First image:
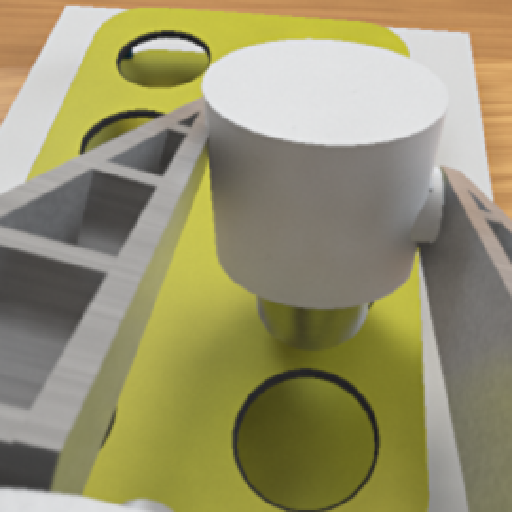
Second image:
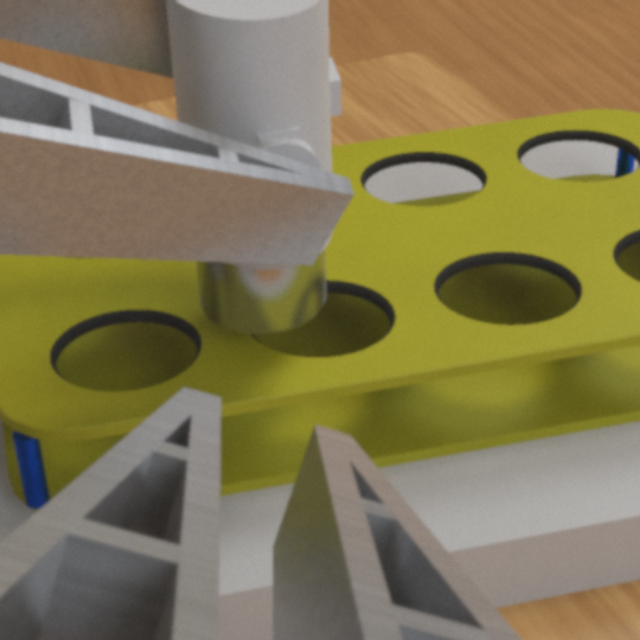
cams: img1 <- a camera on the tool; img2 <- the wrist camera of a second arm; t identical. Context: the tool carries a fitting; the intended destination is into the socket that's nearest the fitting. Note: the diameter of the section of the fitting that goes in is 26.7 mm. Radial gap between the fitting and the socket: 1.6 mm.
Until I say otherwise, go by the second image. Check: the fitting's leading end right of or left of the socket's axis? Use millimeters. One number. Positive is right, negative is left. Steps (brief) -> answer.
Tip at [263, 302], socket at [320, 317]
Gap along the axis ≈ 5.3 mm
Pushed straight in, it lands at [264, 323]
Its miss has a component of 56.2 px left
Scale that way ≈ 4.68 px/mm
Offset = 56.2 / 4.68 = 12.0 mm
So: -12.0
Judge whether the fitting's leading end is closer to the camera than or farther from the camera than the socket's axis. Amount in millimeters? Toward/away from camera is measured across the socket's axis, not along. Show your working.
The second image: tip at [263, 302], socket at [320, 317]
The first image: tip at [312, 303], socket at [318, 275]
Let g be the gap along the axis, d the offset away from the second image's camera, and s the offset to the right in the second image
s ≈ -12.0 mm
In the second image it looks 3.5 mm out along the axis: 0.85 g + 0.52 d + 0.01 s = 3.5
In the first image it looks -1.0 mm across the axis (right is positive): -0.98 d + 0.22 s = -1.0
Solving: g = 5.3 mm, d = -1.7 mm
So: Closer, 1.7 mm
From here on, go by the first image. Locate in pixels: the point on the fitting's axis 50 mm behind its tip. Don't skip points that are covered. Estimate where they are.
[321, 157]
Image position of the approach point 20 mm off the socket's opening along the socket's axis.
[321, 225]
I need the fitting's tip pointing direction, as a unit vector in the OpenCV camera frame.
[-0.04, 0.72, 0.69]
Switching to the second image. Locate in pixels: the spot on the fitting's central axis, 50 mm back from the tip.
[250, 74]
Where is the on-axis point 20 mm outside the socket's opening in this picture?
[318, 233]
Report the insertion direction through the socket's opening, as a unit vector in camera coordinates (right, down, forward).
[0.06, 0.82, 0.57]
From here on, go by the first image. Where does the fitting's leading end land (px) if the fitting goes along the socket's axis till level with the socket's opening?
[311, 315]
